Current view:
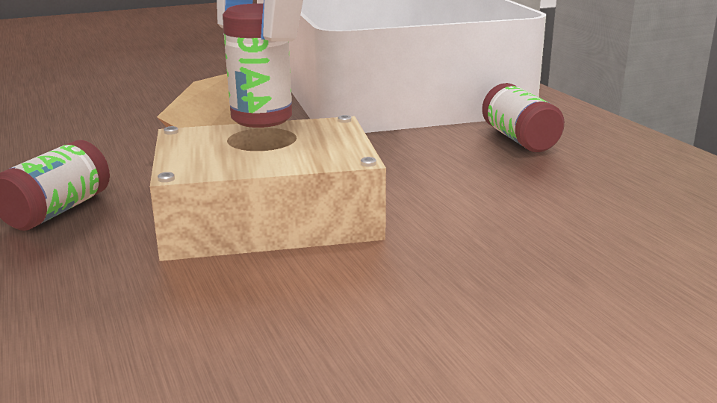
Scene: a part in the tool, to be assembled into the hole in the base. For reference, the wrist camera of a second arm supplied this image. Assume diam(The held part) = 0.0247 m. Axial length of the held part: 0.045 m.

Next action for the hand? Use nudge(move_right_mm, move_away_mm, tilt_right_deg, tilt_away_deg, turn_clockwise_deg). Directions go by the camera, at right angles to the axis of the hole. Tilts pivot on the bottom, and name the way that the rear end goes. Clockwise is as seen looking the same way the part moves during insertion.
nudge(-0.4, -0.7, 0, 0, 0)
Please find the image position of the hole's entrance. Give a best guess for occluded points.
[262, 139]
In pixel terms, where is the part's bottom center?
[261, 119]
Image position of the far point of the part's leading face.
[261, 111]
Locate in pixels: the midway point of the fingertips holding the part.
[255, 34]
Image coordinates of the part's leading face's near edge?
[262, 127]
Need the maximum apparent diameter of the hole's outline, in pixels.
69
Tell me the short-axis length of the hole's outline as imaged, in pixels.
23
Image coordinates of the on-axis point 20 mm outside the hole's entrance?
[259, 91]
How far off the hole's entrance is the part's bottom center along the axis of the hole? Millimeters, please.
8.2 mm
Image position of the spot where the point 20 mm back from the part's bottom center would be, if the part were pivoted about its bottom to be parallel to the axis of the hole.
[258, 71]
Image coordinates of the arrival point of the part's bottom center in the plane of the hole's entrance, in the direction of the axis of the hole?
[263, 138]
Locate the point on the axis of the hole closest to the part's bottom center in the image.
[260, 120]
